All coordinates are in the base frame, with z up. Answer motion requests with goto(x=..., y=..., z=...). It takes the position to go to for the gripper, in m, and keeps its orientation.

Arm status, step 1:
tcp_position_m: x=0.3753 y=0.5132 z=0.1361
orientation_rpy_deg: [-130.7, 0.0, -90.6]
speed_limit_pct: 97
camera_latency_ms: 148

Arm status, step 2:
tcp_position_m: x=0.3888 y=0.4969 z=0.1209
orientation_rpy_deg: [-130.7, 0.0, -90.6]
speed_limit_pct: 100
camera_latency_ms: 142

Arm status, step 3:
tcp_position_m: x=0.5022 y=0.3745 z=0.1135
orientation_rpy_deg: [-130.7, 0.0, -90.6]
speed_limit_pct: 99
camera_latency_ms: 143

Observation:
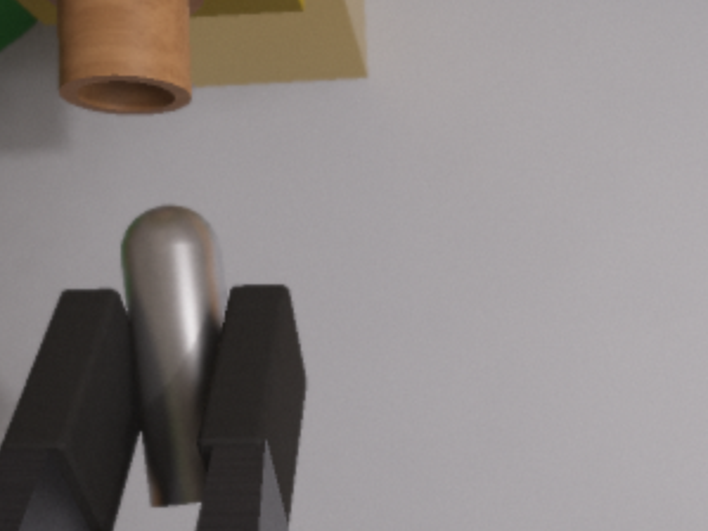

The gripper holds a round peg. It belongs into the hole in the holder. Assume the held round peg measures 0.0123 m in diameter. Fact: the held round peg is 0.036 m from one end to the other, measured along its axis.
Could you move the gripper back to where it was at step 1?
goto(x=0.3753, y=0.5132, z=0.1361)
